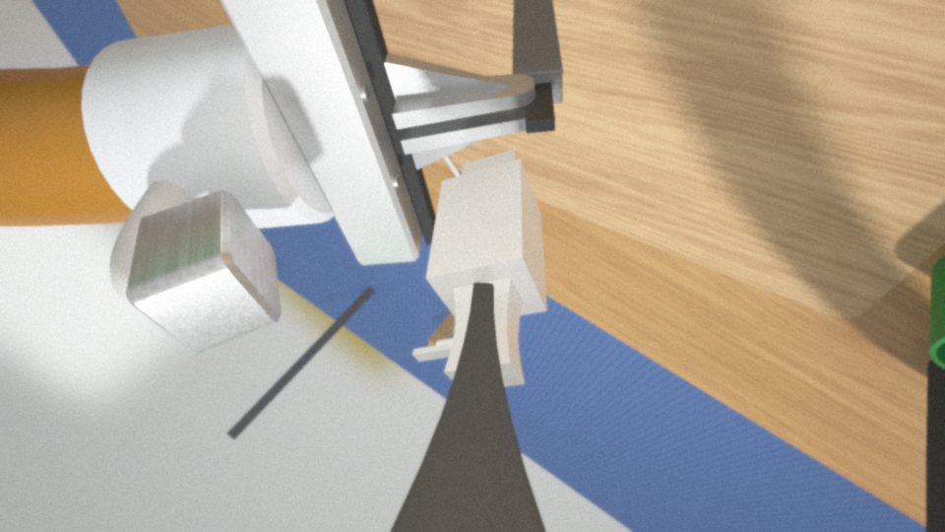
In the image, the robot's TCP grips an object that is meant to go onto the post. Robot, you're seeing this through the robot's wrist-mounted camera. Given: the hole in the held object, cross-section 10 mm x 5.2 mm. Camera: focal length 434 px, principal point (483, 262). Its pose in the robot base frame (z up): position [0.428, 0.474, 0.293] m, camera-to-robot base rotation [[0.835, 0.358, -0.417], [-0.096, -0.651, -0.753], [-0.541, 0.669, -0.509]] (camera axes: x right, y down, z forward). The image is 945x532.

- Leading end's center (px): (494, 171)
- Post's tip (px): (540, 126)
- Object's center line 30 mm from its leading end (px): (490, 250)
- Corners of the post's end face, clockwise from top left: (525, 121), (555, 118), (555, 131), (526, 133)
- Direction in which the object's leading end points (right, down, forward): [0.04, -0.76, 0.65]
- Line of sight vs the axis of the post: 32°
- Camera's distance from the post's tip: 14.6 cm
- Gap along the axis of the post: 24.7 mm
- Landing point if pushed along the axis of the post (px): (496, 123)
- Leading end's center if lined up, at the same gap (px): (543, 175)

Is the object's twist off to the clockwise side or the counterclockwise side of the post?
counterclockwise

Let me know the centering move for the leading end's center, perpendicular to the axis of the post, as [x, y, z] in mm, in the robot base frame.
[11.8, -2.0, -6.8]

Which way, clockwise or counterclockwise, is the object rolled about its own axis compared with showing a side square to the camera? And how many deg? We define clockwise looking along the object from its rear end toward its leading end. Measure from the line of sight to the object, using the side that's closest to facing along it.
Counterclockwise, 22°

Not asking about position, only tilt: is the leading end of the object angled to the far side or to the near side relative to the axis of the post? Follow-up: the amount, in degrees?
0°

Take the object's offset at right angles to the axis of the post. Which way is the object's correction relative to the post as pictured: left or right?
Right

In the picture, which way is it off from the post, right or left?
left

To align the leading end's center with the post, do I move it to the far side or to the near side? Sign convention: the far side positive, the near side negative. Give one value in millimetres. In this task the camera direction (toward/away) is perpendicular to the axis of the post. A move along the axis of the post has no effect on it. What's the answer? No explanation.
1.6

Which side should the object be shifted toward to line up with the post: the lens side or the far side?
the far side

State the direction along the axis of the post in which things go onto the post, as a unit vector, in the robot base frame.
[-0.50, 0.00, -0.87]

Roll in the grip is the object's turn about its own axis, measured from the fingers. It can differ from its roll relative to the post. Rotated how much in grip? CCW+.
+23°
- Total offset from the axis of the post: 13.8 mm
